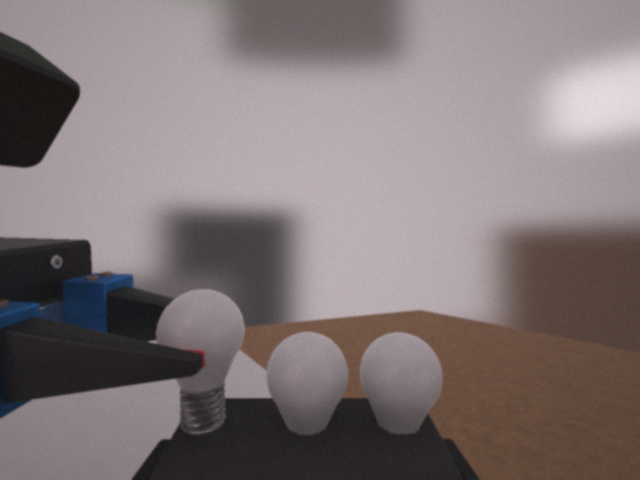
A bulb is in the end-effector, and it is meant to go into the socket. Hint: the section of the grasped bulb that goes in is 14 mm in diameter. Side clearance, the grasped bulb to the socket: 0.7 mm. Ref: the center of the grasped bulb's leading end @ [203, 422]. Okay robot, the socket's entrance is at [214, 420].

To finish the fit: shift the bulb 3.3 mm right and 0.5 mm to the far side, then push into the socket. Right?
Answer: Yes. It's already straight, so go ahead.
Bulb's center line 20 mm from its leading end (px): [202, 362]
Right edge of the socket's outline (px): [238, 416]
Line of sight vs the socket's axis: 58°
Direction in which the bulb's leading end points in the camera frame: [-0.02, 0.99, 0.10]
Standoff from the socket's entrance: 0.3 mm
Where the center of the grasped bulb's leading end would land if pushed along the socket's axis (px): [203, 423]
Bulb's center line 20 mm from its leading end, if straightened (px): [201, 362]
